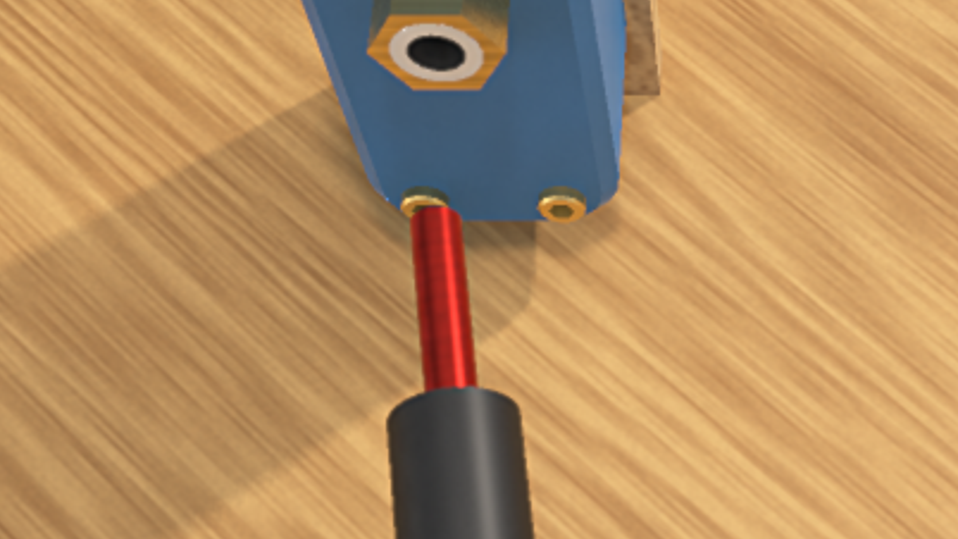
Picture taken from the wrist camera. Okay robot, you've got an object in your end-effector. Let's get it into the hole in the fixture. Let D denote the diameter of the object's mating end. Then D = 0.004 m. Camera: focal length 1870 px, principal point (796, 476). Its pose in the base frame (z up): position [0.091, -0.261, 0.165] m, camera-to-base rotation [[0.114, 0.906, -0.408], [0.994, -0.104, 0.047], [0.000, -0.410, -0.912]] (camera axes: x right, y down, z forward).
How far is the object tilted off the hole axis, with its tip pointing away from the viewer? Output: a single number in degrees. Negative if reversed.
4

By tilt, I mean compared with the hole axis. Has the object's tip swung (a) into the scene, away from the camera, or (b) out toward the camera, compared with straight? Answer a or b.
a

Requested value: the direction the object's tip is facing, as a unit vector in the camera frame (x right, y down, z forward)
[-0.16, -0.89, 0.43]

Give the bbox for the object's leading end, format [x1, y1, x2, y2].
[416, 205, 453, 225]

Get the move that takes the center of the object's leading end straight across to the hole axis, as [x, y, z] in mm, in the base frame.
[-0.1, -1.0, 0.3]

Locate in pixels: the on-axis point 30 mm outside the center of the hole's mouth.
(404, 385)

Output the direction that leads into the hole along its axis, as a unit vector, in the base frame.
[-0.99, 0.11, 0.00]

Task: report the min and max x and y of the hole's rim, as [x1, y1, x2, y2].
[406, 34, 466, 71]

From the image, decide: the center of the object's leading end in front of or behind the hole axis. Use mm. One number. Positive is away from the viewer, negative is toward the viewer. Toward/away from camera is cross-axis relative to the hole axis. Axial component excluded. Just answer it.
0.1

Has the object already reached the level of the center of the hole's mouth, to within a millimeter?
No

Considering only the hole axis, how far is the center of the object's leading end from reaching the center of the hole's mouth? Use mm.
15.1 mm

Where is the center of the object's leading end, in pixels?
(435, 215)

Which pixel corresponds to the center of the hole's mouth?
(436, 53)

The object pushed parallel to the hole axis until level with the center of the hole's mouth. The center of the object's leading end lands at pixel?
(449, 55)

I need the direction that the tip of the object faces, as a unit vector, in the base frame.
[-1.00, -0.05, -0.02]

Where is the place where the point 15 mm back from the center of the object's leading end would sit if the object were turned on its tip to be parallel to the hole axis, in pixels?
(418, 388)

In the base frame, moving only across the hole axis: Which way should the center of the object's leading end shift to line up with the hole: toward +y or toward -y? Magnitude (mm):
-y, 1.0 mm
